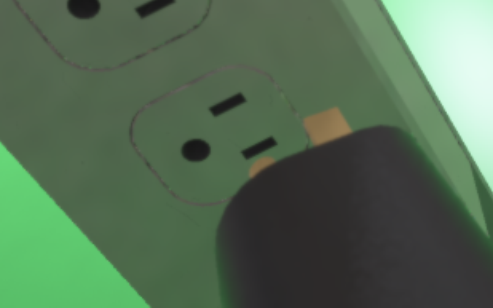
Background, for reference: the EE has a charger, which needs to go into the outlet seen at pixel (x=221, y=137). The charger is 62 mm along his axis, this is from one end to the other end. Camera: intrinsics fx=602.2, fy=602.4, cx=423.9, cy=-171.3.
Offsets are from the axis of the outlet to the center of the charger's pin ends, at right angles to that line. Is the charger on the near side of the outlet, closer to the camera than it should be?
Yes
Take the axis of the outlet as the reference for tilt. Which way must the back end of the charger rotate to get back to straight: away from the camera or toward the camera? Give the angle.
Away from the camera, 8.8°
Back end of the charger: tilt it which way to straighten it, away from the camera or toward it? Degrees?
Away from the camera, 8.8°
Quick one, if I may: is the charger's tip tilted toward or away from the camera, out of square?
Away
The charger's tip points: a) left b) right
a
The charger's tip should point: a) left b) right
b
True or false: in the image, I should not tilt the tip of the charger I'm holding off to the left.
True
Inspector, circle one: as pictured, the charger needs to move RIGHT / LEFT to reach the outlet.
Left
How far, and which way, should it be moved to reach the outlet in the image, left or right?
14.3 mm left
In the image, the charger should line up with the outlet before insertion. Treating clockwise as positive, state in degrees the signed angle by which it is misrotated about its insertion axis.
+25.2°
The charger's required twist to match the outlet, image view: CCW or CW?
CCW
